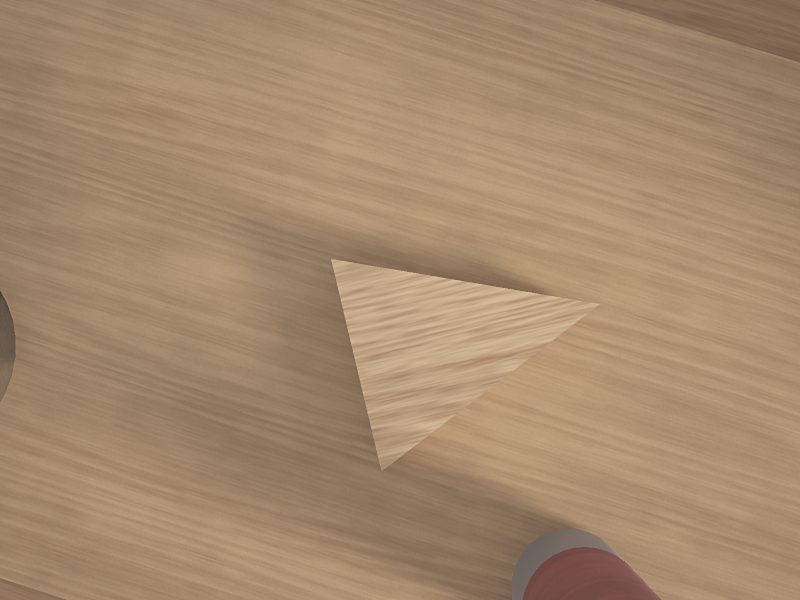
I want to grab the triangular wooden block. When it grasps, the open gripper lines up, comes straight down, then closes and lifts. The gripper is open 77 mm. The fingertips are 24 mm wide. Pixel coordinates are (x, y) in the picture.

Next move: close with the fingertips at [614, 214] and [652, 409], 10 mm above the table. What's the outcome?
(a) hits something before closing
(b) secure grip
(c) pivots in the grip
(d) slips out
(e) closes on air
e
